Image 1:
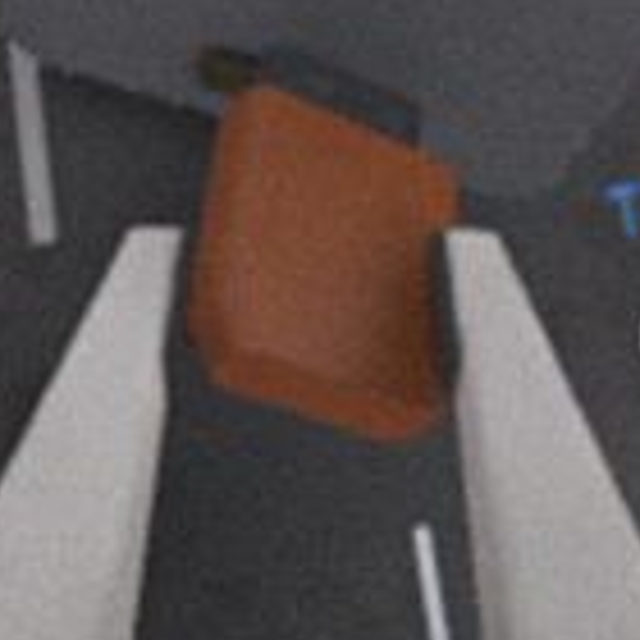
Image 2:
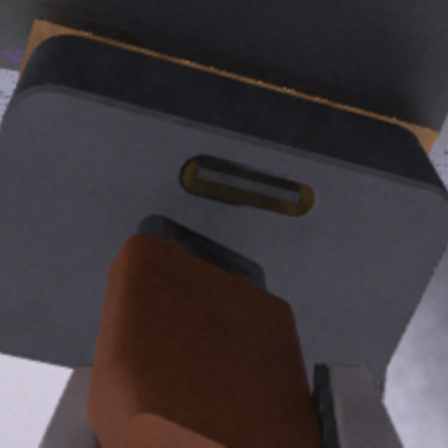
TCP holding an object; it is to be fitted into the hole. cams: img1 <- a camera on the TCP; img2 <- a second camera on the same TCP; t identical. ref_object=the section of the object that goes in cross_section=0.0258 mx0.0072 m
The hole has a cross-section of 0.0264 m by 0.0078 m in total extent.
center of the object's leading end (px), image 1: [342, 87]
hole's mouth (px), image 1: [279, 86]
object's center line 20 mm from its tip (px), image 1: [335, 203]
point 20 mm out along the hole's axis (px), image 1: [265, 181]
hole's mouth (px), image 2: [249, 188]
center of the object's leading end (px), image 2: [200, 254]
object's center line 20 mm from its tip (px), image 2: [203, 329]
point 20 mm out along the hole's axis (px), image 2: [261, 260]
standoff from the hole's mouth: 8.7 mm
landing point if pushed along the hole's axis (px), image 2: [199, 223]
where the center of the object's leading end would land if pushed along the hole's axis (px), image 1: [344, 49]
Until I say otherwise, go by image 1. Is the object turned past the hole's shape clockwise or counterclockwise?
clockwise
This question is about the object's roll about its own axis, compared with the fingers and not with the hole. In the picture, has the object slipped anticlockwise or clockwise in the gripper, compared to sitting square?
clockwise
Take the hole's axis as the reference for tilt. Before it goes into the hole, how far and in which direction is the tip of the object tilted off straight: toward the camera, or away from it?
6° toward the camera
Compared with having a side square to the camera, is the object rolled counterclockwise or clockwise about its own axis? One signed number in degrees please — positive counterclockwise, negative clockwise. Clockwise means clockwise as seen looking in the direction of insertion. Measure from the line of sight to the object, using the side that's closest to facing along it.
-30
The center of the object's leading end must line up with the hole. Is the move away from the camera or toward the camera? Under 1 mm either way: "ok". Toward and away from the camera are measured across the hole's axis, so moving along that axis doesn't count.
away
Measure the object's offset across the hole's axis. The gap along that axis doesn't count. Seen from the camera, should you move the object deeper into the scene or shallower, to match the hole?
Deeper
